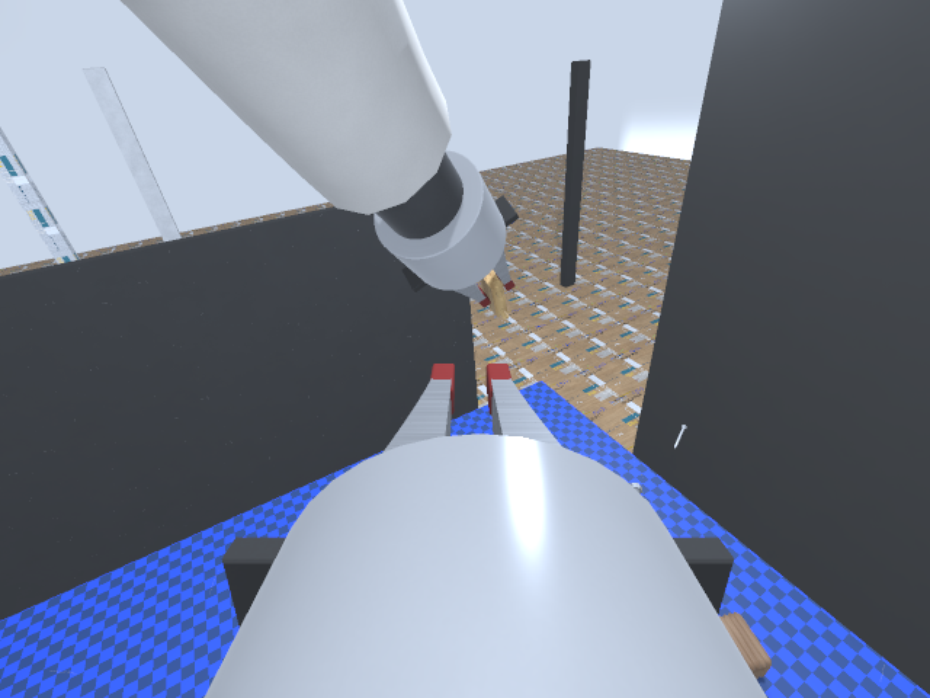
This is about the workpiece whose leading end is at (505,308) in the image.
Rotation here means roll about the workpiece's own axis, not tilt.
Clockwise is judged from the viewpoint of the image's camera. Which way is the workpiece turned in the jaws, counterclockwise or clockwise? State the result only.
Clockwise
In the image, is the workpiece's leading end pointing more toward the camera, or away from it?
Toward
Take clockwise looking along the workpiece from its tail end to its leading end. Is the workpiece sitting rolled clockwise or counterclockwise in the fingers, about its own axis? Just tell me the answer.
Counterclockwise
